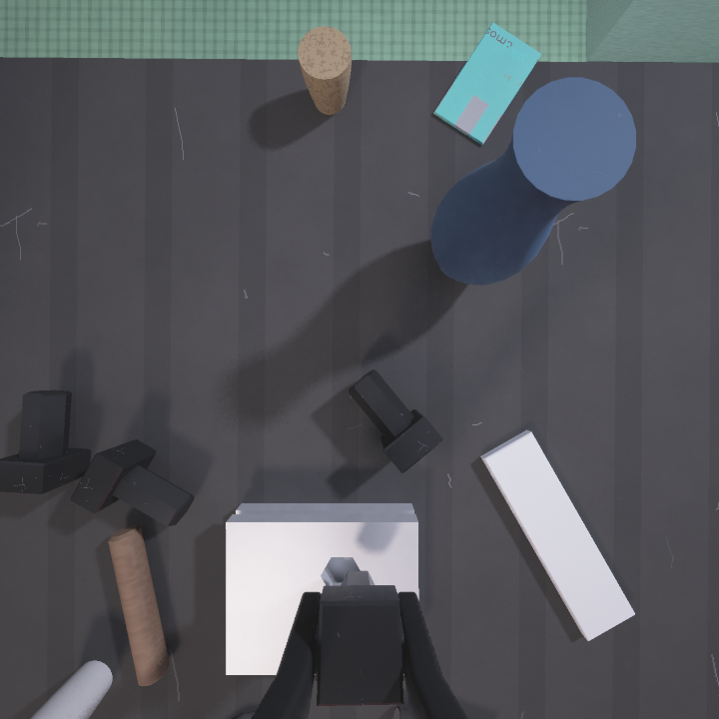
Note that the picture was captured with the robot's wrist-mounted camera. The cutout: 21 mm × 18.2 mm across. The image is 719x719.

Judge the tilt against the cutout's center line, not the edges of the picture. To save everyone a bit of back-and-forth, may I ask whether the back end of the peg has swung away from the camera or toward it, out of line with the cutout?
Toward

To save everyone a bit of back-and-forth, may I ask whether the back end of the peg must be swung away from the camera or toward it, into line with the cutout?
Away

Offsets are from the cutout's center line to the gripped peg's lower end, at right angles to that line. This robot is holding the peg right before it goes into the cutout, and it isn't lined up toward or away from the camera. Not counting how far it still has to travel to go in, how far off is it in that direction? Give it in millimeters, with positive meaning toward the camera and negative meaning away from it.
+3 mm
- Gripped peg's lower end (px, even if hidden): (357, 590)
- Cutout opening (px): (341, 576)
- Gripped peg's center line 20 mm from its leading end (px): (358, 611)
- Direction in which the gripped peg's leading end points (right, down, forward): [-0.02, 0.32, 0.95]
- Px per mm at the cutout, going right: 2.1
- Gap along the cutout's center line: 13 mm
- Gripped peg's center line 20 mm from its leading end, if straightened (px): (357, 630)
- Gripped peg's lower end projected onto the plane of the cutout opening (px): (358, 570)
